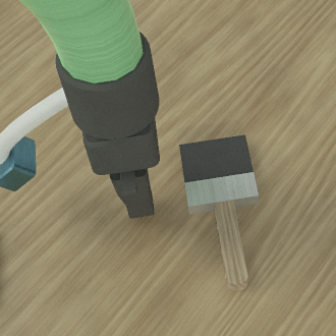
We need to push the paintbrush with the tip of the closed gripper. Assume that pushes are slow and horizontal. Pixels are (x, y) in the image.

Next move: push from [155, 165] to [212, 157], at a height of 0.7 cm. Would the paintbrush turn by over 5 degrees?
Yes
